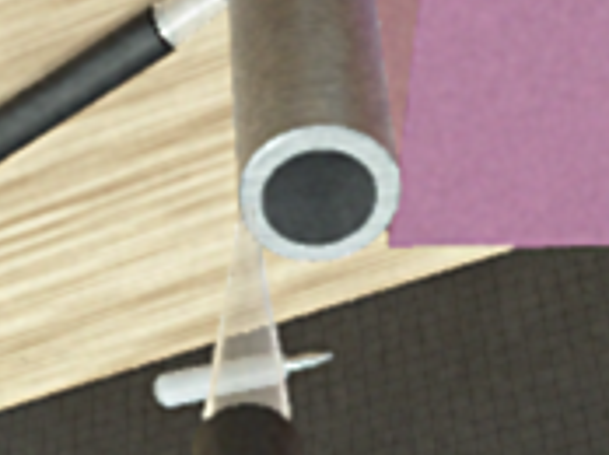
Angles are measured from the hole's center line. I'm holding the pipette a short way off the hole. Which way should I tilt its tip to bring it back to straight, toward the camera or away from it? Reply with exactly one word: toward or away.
toward
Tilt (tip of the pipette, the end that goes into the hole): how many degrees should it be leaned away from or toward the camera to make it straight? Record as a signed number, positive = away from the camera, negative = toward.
-16°
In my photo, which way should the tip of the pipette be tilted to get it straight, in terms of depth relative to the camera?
Toward the camera
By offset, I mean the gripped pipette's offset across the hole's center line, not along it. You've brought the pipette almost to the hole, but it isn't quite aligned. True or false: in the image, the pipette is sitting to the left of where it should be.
True
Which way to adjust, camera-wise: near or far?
Far.
